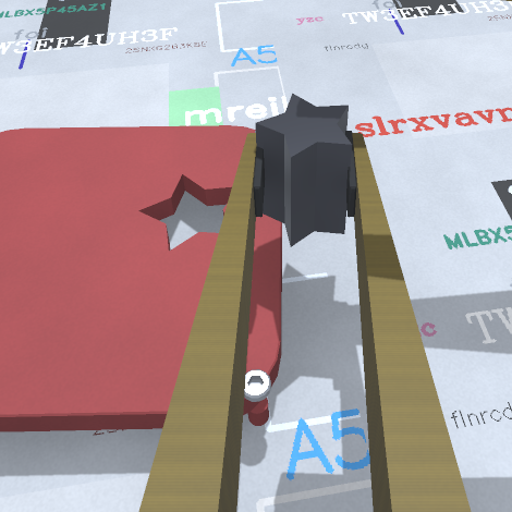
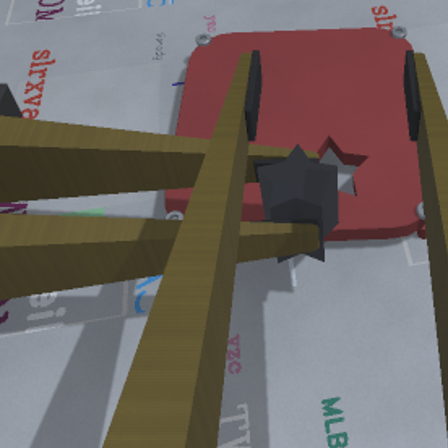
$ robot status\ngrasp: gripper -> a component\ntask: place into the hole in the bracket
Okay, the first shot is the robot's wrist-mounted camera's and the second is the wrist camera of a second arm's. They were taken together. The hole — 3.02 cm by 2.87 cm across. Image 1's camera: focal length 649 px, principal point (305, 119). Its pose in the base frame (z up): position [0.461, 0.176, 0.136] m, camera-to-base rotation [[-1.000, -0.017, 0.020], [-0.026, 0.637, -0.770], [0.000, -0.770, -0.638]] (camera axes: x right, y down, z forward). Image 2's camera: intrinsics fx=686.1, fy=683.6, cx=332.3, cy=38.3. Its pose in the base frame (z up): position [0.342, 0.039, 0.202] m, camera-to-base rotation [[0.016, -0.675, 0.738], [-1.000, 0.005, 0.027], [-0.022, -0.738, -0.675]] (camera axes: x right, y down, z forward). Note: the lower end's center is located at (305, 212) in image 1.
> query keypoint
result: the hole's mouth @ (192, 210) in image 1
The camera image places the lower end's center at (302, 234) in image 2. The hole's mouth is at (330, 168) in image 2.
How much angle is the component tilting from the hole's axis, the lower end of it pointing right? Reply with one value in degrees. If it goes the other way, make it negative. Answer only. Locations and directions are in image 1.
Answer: -0.9
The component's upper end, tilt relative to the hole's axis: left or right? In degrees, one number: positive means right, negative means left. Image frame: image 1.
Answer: 0.9
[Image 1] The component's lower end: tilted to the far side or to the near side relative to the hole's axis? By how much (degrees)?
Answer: 0.0°
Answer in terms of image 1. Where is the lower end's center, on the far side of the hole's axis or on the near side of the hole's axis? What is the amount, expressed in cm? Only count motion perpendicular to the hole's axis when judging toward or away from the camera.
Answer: near side, 1.33 cm
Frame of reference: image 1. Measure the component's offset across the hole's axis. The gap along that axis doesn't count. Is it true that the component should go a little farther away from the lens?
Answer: Yes
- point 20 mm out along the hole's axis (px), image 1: (184, 159)
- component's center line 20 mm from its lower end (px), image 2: (298, 199)
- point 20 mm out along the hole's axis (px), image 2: (328, 133)
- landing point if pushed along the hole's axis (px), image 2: (303, 248)
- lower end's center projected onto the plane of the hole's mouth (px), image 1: (305, 234)
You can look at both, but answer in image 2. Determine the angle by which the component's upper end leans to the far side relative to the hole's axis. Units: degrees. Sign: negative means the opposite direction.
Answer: -0.9
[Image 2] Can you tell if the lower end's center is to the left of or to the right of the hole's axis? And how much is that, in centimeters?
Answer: left, 1.11 cm
